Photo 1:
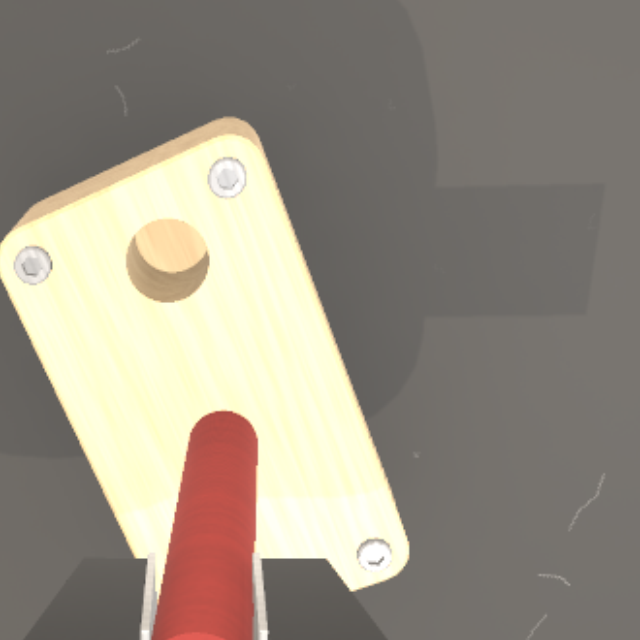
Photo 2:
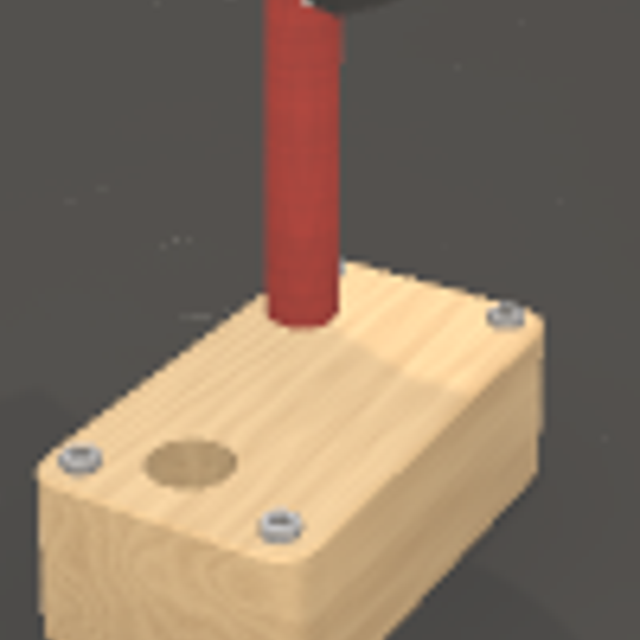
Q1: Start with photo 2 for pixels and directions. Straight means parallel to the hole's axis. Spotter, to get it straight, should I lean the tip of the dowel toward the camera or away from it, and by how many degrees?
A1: Toward the camera, 2°
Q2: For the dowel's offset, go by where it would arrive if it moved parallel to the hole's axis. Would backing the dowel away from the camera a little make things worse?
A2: Yes
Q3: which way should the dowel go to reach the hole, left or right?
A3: left
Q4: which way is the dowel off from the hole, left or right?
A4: right
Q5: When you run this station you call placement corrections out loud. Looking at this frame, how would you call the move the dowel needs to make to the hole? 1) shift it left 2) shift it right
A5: 1
